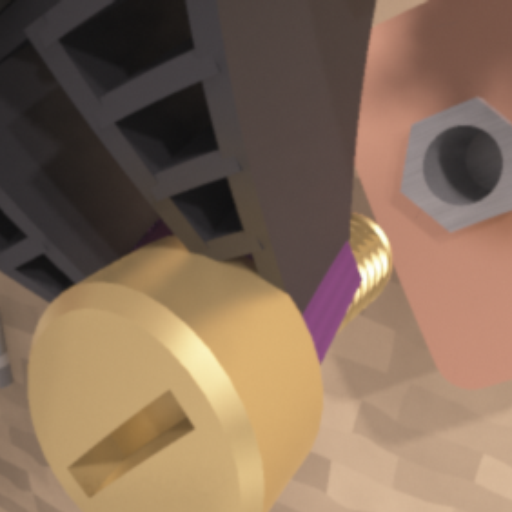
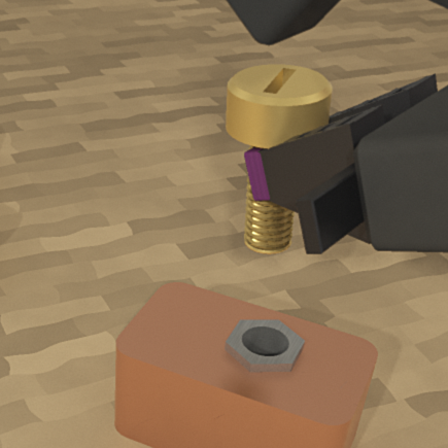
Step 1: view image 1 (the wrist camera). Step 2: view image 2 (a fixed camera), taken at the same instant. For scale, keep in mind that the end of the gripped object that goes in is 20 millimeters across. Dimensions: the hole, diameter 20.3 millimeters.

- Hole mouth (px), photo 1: [462, 165]
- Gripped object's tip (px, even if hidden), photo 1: [349, 258]
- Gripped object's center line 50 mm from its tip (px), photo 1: [202, 373]
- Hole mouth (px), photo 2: [265, 341]
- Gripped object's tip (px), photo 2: [267, 242]
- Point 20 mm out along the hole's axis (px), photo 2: [271, 303]
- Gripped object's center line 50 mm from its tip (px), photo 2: [276, 127]
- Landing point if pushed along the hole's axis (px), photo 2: [256, 313]
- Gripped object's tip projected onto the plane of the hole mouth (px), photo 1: [416, 225]
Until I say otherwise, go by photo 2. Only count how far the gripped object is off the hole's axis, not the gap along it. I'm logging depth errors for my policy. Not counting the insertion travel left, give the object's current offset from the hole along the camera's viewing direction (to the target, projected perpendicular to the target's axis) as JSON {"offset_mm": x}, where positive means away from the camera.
{"offset_mm": 18.3}
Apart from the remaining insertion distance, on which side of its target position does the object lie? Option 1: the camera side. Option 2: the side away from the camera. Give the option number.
2
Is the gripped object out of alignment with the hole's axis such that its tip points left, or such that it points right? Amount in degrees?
Right, 4 degrees
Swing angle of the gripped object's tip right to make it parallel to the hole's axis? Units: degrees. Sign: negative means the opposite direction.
-4
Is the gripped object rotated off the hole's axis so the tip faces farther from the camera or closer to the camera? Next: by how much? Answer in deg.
0 degrees
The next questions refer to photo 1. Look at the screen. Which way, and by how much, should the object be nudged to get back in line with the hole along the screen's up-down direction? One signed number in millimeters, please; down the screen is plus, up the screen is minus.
-10.9 mm
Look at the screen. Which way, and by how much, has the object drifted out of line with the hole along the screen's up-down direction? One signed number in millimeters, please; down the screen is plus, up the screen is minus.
+10.9 mm
